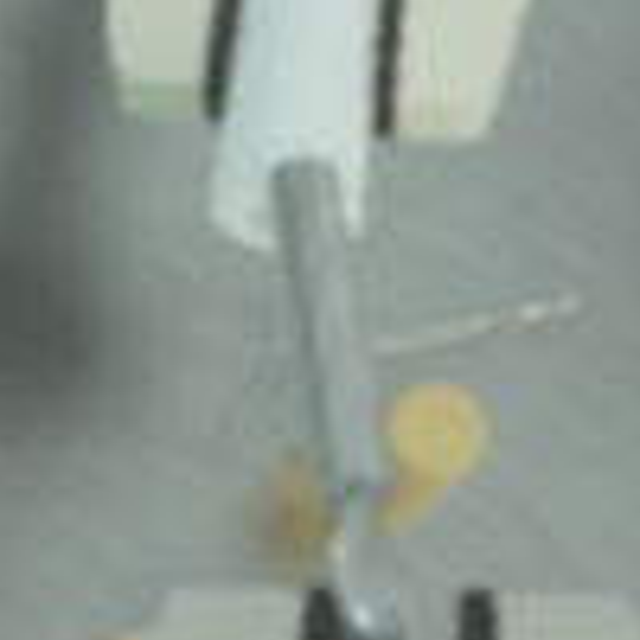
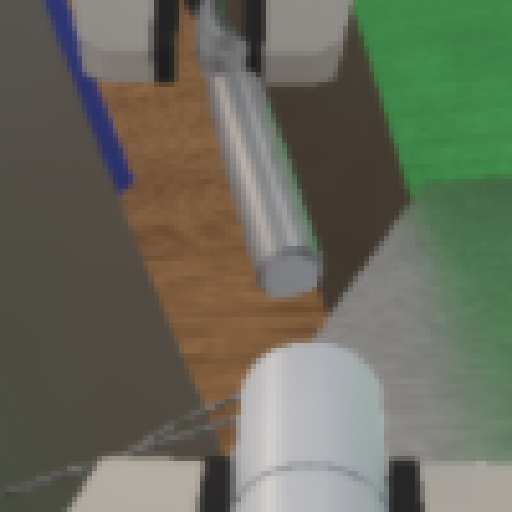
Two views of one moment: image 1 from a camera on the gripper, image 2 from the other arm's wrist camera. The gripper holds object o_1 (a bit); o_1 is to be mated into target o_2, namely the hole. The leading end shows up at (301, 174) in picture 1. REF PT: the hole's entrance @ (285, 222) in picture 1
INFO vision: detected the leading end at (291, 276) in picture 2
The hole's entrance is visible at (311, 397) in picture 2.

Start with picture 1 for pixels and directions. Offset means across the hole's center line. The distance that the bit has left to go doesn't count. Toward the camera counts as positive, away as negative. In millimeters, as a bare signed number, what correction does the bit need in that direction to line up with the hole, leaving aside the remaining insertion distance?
-11.9
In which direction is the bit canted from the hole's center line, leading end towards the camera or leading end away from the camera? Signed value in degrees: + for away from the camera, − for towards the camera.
14
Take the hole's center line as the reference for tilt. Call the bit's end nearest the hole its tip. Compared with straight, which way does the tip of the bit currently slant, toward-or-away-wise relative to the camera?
Away from the camera
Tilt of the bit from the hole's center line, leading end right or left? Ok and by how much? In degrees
12° left
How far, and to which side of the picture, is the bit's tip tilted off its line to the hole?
12° to the left
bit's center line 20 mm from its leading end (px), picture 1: (338, 391)
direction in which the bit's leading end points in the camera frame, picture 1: [-0.18, -0.74, 0.65]
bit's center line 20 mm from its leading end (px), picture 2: (249, 139)
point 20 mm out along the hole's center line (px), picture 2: (312, 283)
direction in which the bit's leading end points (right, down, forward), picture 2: [0.25, 0.57, -0.79]
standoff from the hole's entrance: 0.0014 m
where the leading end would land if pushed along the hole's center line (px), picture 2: (290, 285)
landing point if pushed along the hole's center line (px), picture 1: (303, 158)
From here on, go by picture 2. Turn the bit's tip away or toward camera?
toward
